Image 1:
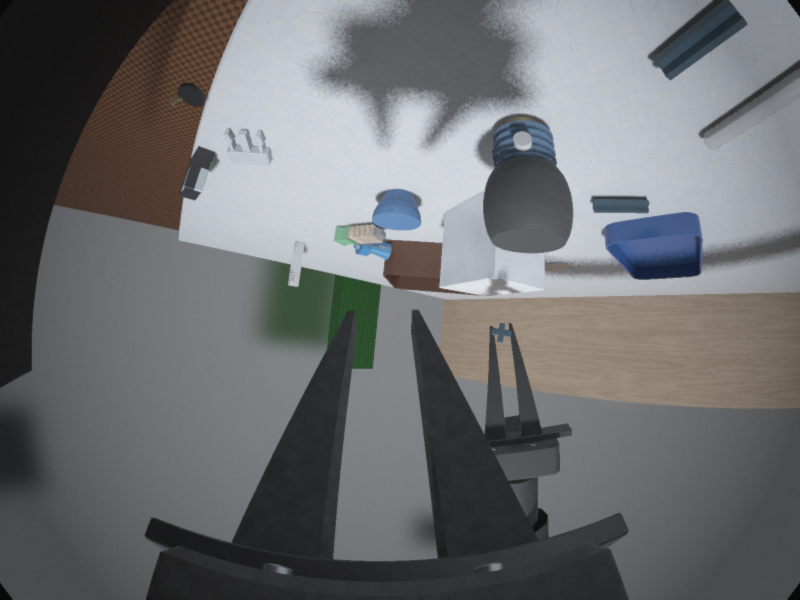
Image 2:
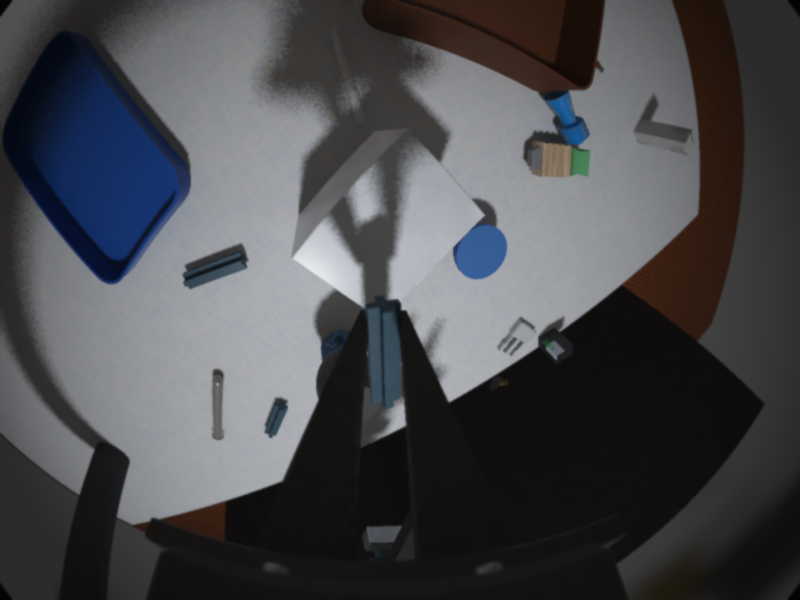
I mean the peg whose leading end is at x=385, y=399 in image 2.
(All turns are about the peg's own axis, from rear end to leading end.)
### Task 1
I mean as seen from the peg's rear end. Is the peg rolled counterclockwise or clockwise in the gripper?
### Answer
Counterclockwise
